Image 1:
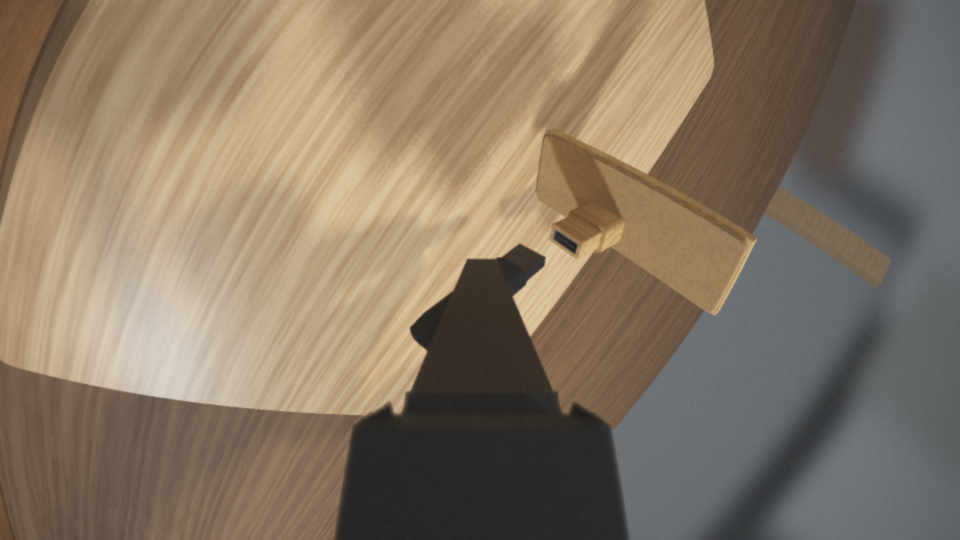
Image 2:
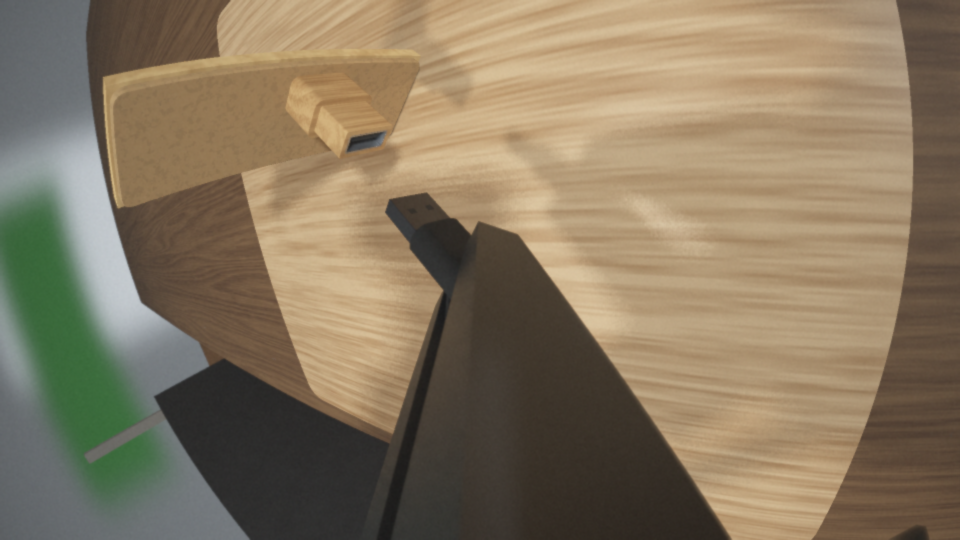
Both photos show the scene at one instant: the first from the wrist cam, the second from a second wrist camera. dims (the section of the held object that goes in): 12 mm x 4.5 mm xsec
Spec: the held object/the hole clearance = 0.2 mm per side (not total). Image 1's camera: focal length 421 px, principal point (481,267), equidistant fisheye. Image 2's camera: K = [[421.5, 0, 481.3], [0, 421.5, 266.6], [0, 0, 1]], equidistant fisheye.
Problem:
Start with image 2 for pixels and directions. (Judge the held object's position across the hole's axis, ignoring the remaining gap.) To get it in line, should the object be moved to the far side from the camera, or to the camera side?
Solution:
To the camera side, 1 mm.

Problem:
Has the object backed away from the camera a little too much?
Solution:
Yes

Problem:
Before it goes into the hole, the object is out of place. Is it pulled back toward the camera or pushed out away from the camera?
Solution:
Pushed out

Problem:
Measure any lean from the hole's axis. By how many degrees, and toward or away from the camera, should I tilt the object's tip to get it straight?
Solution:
10 degrees, toward the camera.

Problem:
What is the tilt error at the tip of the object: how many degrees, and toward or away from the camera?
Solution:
10° away from the camera

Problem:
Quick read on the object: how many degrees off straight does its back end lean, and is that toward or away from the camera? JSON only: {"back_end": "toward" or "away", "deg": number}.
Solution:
{"back_end": "toward", "deg": 10}

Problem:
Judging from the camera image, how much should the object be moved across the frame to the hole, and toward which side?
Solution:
4 mm toward the right

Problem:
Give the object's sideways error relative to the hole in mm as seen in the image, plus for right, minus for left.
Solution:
-4 mm

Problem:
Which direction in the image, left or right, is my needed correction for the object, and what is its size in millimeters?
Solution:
Right, 4 mm

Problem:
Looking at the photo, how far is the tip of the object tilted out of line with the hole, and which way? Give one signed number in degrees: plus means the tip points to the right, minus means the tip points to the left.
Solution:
3°

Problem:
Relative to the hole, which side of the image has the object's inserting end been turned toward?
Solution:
Right
